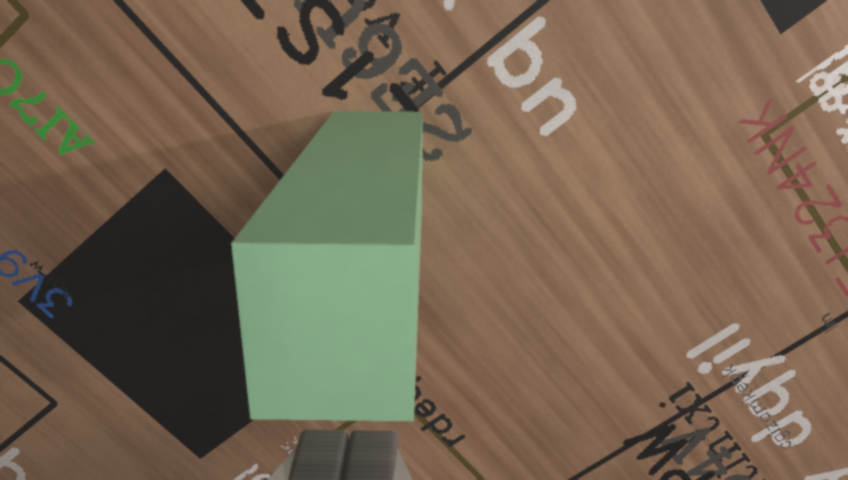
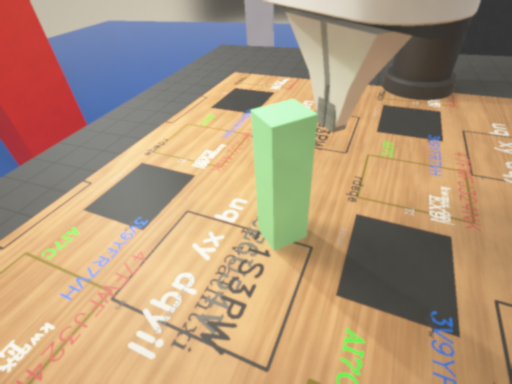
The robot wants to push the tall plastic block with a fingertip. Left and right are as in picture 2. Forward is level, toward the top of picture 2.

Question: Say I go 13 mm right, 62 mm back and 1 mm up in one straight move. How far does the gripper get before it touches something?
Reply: All the way
